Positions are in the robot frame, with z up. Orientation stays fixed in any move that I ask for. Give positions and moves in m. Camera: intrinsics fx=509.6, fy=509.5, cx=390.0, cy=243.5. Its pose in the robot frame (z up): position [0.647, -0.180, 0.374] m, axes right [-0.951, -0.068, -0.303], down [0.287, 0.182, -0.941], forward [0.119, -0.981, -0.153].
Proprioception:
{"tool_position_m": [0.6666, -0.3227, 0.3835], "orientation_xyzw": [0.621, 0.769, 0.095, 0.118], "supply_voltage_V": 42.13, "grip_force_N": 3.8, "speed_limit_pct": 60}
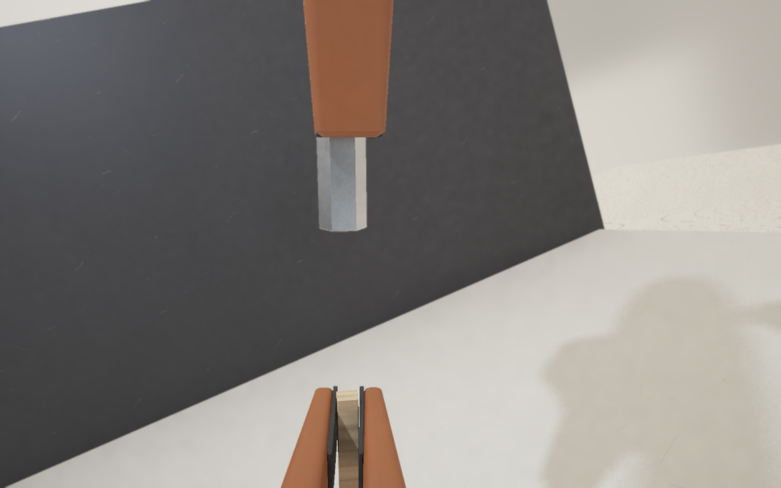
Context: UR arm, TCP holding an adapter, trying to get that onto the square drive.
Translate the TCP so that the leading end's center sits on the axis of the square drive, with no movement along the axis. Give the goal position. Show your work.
Now at [0.6666, -0.3227, 0.3835]
Move by [-0.0002, 0.0000, -0.0001]
x: 0.6666 - 0.0002 = 0.6664
y: -0.3227 + 0.0000 = -0.3227
z: 0.3835 - 0.0001 = 0.3834
Answer: [0.6664, -0.3227, 0.3834]
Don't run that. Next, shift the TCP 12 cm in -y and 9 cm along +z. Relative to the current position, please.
[0.0000, -0.1200, 0.0900]
